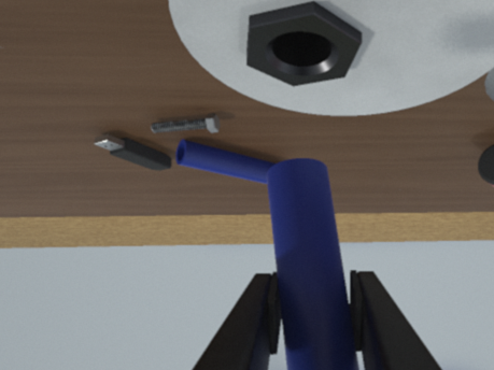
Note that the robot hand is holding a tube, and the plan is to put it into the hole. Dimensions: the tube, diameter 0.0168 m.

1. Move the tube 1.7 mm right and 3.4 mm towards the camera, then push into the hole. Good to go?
No. That move goes the wrong way. Tilt the tube's tail end 6 degrees left and 8 degrees away from the camera, pivoting on its leading end. Move the tube 1.7 mm right and 3.4 mm away from the camera. Then push it straight in.
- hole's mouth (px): [302, 55]
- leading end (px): [297, 173]
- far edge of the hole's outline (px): [302, 72]
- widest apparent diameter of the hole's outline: 60 px
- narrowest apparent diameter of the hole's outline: 36 px
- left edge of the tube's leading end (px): [266, 176]
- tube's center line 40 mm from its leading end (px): [316, 319]
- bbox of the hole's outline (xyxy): [271, 36, 332, 72]
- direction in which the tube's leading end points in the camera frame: [-0.15, -0.94, 0.32]
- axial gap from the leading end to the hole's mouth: 38.2 mm
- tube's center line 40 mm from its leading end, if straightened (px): [298, 322]
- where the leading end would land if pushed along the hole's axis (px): [296, 48]
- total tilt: 10 degrees
